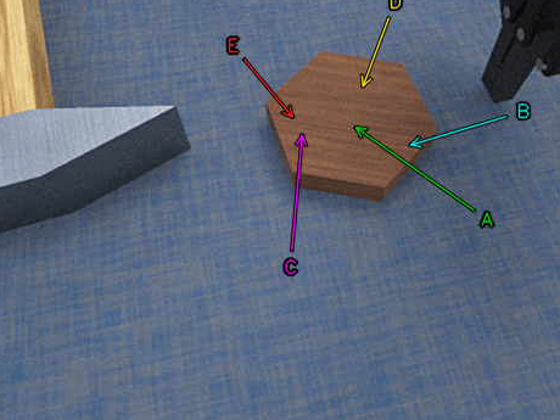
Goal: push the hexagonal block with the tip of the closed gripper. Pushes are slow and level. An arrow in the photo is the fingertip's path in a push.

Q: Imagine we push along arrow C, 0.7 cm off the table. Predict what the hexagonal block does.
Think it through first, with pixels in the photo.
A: The push goes from (291, 250) to (302, 135).
In the photo, it goes mostly up.
The center of mass is at (349, 123).
The push's line passes left of the center of mass.
Pushing up, left of the center of mass, turns it clockwise.
Answer: It slides, and turns clockwise by about 25° (seen from above).
